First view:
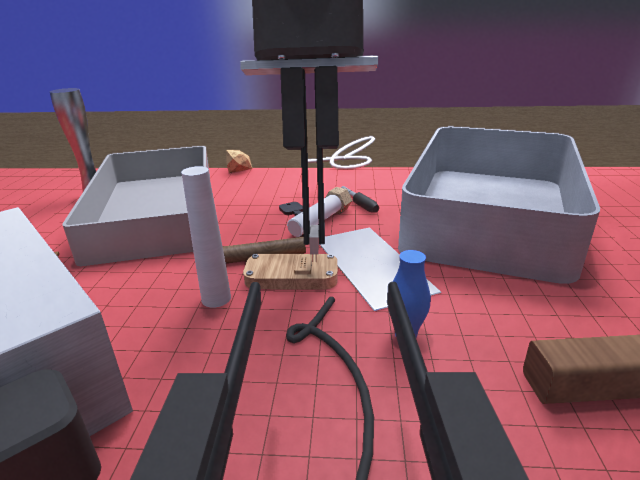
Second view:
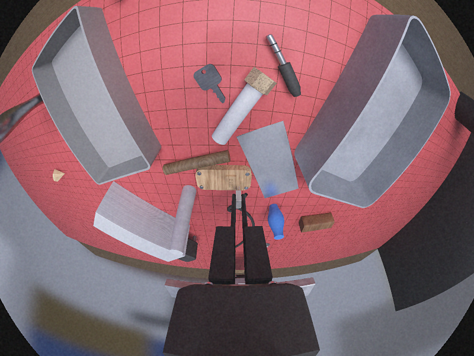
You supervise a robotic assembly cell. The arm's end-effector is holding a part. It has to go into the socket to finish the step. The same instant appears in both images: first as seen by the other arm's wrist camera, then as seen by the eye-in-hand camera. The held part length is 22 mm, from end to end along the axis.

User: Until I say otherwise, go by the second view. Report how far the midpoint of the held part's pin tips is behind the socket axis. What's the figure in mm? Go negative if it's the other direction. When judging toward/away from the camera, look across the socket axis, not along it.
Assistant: +4.0

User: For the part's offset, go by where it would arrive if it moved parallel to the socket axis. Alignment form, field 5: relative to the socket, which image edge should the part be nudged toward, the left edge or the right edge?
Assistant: Left edge

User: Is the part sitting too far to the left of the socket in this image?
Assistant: No

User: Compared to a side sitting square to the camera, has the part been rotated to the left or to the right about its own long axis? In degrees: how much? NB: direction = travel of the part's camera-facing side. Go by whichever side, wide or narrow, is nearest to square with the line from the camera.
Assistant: Can't tell exactly from this view: probably between 11° left and 19° right. A closer look or another angle would help.
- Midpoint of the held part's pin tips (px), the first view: [314, 256]
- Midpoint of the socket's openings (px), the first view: [303, 262]
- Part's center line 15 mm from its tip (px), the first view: [314, 239]
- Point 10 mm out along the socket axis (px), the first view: [302, 250]
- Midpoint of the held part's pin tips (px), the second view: [238, 189]
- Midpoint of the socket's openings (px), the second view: [230, 183]
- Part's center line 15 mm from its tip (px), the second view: [238, 199]
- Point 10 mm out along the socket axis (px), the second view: [230, 189]
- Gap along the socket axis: 7.1 mm
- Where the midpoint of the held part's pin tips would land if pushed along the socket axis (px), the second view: [237, 185]
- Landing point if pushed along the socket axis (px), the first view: [315, 265]

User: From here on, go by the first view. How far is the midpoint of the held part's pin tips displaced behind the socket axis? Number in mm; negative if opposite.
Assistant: -4.6

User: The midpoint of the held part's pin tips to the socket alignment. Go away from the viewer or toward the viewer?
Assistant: Away
